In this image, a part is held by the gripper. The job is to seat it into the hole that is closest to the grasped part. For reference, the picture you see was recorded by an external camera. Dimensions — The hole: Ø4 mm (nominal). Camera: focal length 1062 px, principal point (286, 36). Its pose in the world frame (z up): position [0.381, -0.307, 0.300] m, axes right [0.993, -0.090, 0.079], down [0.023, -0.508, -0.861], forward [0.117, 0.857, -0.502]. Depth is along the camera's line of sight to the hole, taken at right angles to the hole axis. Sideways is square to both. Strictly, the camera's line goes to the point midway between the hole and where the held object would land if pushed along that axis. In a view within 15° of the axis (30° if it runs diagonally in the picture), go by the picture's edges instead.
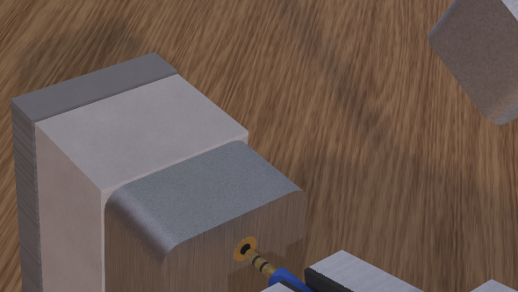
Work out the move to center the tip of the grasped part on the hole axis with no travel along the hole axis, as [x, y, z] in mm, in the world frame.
[0.0, 0.0, 0.6]
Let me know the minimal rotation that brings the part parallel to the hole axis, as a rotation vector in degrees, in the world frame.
[0, 0, -3]
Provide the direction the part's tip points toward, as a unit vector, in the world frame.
[-0.60, 0.80, 0.00]
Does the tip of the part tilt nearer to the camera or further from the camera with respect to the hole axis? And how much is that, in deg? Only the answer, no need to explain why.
nearer, 1.5°
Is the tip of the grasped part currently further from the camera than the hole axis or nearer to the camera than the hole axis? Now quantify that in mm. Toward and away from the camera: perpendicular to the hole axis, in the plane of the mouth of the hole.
further, 0.5 mm
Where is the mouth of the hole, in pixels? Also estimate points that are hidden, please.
(245, 248)
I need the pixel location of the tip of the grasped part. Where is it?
(247, 252)
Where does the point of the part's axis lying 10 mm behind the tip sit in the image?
(268, 270)
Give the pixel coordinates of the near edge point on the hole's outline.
(242, 246)
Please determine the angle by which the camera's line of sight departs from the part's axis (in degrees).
57.0°
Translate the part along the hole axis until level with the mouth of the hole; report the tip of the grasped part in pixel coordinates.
(245, 250)
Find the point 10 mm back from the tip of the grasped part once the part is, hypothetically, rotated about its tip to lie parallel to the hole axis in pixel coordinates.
(267, 271)
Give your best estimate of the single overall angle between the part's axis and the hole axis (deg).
2.8°
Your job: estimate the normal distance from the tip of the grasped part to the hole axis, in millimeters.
0.6 mm
